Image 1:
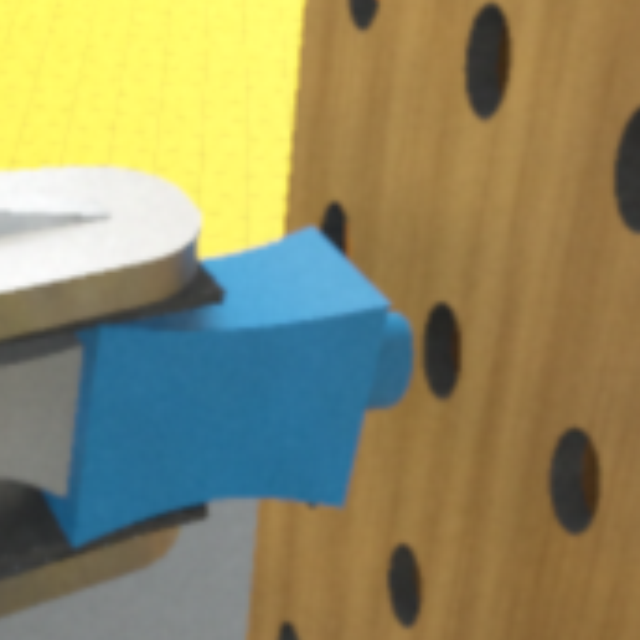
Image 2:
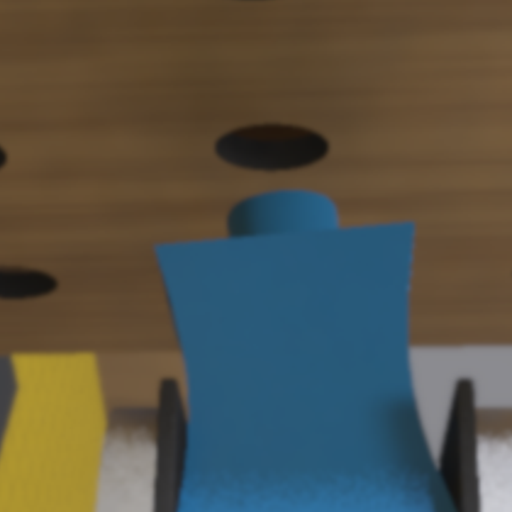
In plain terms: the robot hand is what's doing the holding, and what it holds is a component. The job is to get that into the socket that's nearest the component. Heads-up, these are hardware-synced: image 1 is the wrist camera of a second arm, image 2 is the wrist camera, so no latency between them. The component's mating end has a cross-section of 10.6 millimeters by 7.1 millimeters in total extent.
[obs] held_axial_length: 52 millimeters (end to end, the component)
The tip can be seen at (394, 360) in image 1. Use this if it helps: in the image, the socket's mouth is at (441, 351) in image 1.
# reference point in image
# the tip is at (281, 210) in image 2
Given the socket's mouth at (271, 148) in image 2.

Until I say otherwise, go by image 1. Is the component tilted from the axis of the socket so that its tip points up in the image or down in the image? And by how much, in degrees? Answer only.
down, 4 degrees
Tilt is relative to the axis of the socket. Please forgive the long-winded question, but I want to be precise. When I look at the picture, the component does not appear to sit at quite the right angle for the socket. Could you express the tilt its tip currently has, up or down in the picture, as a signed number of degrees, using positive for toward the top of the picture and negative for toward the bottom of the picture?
-4°
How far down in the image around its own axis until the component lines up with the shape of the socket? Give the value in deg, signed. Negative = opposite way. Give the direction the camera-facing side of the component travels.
-1
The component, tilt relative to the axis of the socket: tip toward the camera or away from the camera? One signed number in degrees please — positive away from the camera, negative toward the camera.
3
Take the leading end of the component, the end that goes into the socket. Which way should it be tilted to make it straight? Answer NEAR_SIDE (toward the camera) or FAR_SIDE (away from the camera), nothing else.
NEAR_SIDE
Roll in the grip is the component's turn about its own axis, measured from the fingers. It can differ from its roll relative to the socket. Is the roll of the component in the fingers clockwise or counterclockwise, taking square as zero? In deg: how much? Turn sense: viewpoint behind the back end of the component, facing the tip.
counterclockwise, 1 degree
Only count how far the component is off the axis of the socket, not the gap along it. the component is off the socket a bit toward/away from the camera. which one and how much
toward, 2 mm
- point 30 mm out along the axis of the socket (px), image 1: (176, 401)
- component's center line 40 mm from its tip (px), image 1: (18, 398)
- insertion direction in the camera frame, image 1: [0.90, -0.18, 0.40]
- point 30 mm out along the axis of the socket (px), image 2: (269, 426)
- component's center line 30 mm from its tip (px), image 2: (310, 498)
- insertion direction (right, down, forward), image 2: [-0.01, -0.91, 0.42]
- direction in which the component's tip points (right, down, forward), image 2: [-0.10, -0.90, 0.42]
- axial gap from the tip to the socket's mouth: 6 mm
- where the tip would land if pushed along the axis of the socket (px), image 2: (281, 155)
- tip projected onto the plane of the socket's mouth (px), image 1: (448, 350)
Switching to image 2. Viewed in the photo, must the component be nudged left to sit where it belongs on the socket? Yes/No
Yes
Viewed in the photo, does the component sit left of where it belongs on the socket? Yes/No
No
